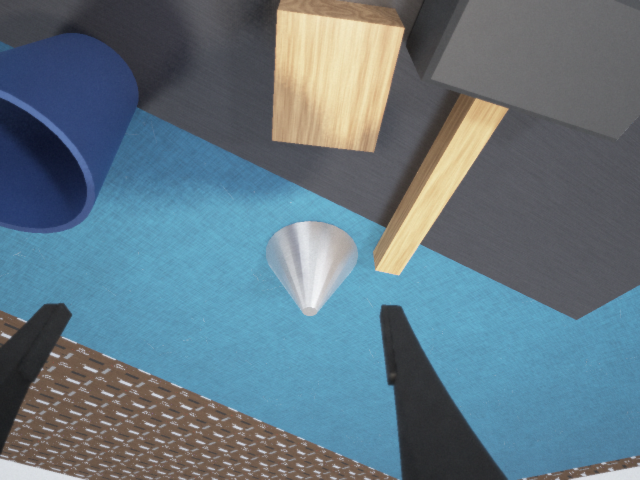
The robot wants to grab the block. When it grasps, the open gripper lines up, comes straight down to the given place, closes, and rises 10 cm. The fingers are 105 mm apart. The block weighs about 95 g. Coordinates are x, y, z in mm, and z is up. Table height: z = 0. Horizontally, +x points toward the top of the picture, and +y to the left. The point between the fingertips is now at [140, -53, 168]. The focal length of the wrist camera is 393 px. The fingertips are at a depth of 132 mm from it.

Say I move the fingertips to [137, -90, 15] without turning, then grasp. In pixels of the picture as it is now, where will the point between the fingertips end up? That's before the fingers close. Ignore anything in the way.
[331, 111]

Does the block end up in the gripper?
Yes.

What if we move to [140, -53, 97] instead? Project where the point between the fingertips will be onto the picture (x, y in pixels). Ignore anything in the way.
[252, 185]

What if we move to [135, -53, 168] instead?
[225, 316]
